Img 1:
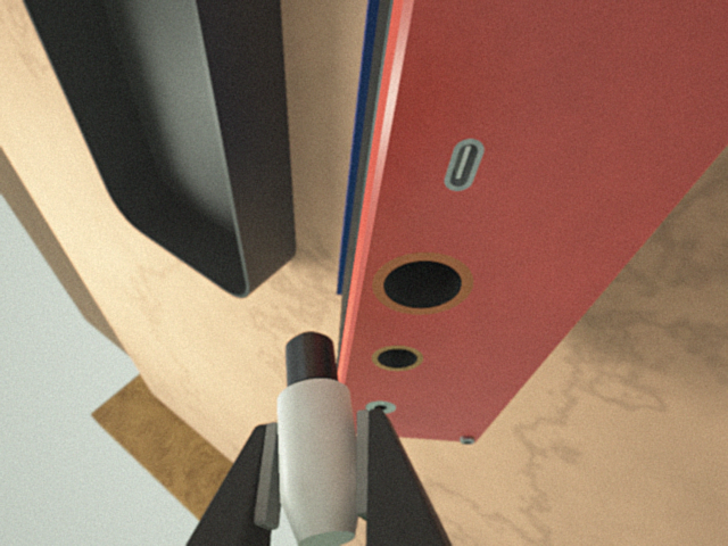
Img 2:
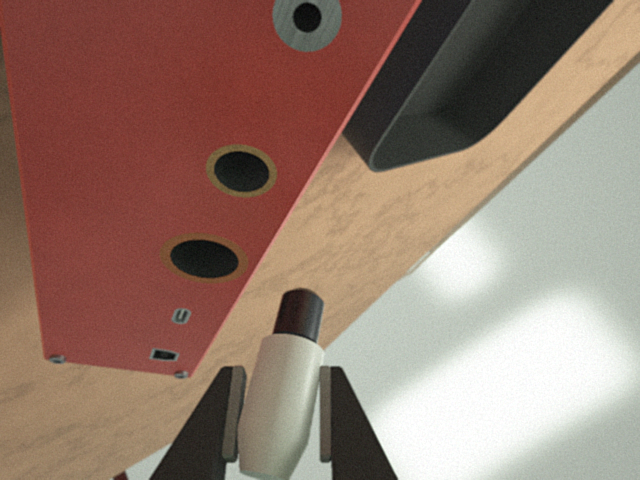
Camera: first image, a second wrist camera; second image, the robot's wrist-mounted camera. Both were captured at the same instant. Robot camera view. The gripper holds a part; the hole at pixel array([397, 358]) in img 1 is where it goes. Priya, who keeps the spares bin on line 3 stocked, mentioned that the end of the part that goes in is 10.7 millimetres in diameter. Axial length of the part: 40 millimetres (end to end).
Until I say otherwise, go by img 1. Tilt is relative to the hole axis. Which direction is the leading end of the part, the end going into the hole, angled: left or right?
left
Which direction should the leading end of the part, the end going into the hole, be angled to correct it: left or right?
right
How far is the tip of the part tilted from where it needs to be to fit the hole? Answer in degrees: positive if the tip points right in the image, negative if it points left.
-11°
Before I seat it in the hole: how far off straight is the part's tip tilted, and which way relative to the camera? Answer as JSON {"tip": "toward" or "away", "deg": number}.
{"tip": "away", "deg": 4}
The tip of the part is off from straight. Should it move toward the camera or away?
toward
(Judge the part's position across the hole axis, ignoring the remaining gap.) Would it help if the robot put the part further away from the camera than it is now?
Yes
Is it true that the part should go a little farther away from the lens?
Yes
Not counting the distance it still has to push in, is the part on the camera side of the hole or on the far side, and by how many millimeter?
On the camera side, 25.2 mm.
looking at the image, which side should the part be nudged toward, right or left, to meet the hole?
right
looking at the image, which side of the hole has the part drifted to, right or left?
left
